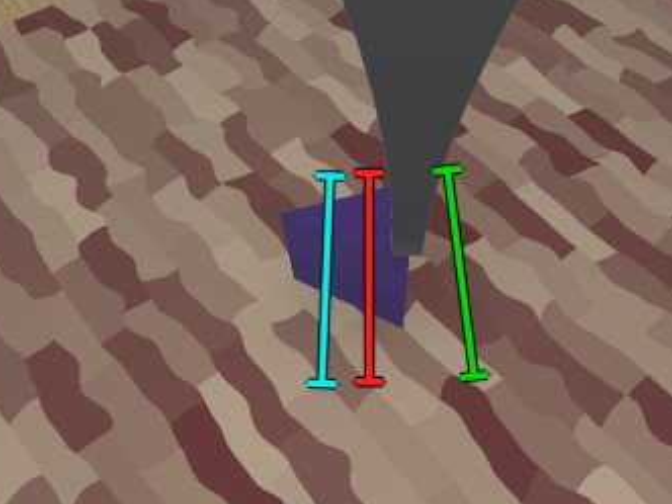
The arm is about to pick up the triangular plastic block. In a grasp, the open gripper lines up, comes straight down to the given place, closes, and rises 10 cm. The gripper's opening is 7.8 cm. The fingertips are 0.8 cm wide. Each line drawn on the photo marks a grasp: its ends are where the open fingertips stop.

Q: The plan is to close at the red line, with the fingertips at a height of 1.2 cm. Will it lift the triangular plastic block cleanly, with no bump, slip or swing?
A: Yes.
